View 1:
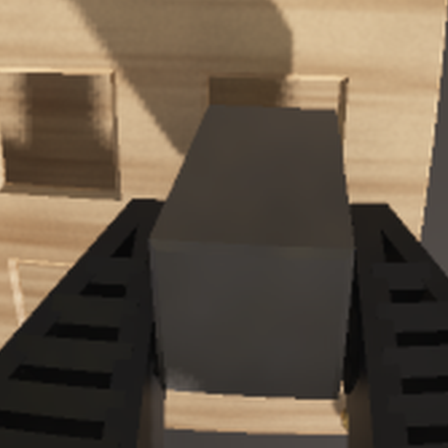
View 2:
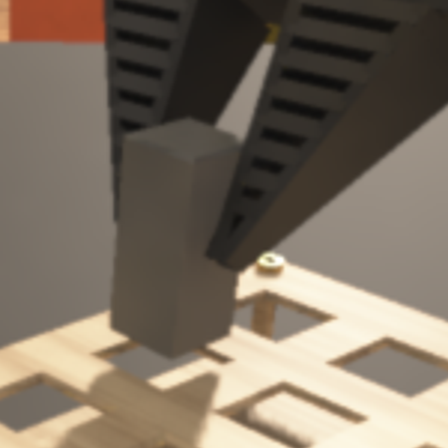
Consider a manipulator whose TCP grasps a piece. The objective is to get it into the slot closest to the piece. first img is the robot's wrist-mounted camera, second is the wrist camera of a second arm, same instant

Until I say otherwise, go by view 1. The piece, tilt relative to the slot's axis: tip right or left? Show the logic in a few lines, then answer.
Tip at (271, 163)
30 mm back along its center line: (254, 293)
If it were straight, that would be at (269, 294)
The difference has a component of 15.5 px left
At about 11.17 px/mm, that's 15.5 / 11.17 = 1.4 mm
Its tail end leans asin(1.4 / 30) = 3° that way, so its tip points right
Final answer: Right
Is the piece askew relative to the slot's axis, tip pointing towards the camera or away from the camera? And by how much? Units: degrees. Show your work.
Tip at (271, 163)
30 mm back along its center line: (254, 293)
If it were straight, that would be at (269, 294)
The difference has a component of 0.3 px towards the camera
At about 9.1 px/mm, that's 0.3 / 9.1 = 0.0 mm
Its tail end leans asin(0.0 / 30) = 0° that way
Final answer: 0 deg
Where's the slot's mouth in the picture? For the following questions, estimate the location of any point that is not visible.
(272, 143)
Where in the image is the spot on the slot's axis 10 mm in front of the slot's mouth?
(271, 172)
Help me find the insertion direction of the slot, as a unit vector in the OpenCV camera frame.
[0.02, -0.31, 0.95]
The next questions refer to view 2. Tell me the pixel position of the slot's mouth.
(162, 356)
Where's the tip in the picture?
(169, 335)
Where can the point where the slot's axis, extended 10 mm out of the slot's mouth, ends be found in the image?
(166, 305)
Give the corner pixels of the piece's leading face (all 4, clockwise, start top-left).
(113, 331), (167, 311), (225, 338), (171, 360)
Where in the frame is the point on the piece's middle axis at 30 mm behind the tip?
(187, 171)
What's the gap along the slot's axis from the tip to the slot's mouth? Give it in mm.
3.9 mm
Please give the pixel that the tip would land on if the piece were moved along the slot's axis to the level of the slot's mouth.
(168, 354)
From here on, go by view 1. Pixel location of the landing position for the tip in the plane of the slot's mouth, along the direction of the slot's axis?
(271, 152)
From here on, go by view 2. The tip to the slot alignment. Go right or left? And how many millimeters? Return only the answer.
Left, 0.9 mm
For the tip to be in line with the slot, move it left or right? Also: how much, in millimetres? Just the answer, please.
Left, 0.9 mm
